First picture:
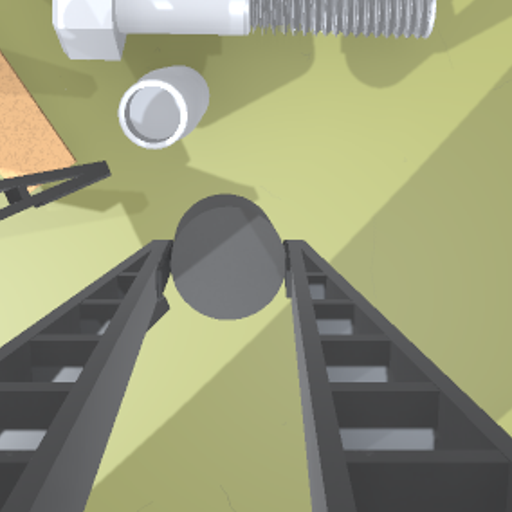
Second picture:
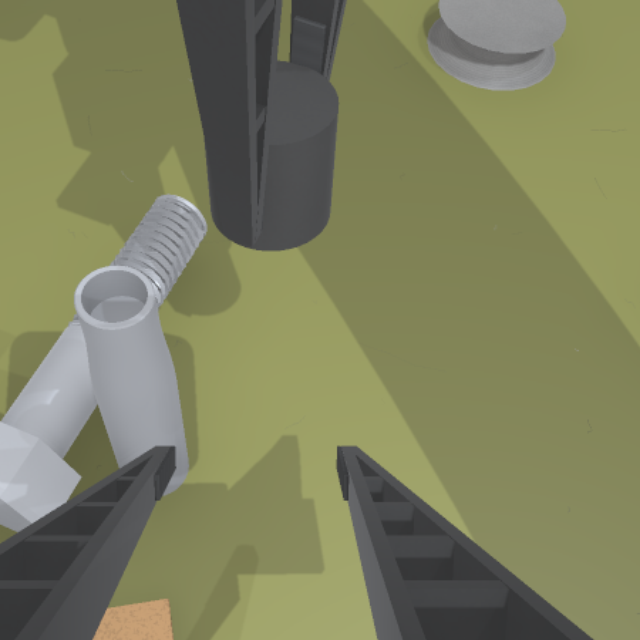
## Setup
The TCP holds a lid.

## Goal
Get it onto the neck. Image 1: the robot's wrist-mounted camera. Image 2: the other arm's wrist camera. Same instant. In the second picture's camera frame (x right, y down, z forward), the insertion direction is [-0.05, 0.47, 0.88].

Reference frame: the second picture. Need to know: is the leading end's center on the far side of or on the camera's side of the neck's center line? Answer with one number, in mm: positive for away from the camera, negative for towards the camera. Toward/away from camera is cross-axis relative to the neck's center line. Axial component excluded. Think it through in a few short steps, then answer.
Leading end at [270, 209], neck at [114, 295]
Gap along the axis ≈ 19.8 mm
Pushed straight on, it lands at [268, 277]
Its miss has a component of 6.6 px away from the camera
Scale that way ≈ 3.83 px/mm
Offset = 6.6 / 3.83 = 1.7 mm
Answer: 1.7

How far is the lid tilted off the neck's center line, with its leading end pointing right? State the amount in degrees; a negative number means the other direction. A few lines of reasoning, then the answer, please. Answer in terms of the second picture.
Leading end at [270, 209]
10 mm back along its center line: [270, 165]
If it were straight, that would be at [272, 168]
The difference has a component of 1.4 px left
At about 5.64 px/mm, that's 1.4 / 5.64 = 0.2 mm
Its rear end leans asin(0.2 / 10) = 1° that way, so its leading end points right
Answer: 1

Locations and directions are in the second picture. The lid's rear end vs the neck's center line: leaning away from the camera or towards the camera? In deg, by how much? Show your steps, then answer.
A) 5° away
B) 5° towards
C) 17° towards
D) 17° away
Leading end at [270, 209]
10 mm back along its center line: [270, 165]
If it were straight, that would be at [272, 168]
The difference has a component of 3.3 px away from the camera
At about 4.14 px/mm, that's 3.3 / 4.14 = 0.8 mm
Its rear end leans asin(0.8 / 10) = 5° that way, so its leading end points towards the camera
Answer: A
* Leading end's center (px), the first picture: [225, 244]
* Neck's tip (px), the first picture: [152, 114]
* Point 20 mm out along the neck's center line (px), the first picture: [142, 121]
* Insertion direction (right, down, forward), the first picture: [-0.02, -0.22, 0.98]
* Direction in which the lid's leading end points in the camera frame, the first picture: [-0.08, -0.15, 0.99]
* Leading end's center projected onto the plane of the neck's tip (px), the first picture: [226, 225]
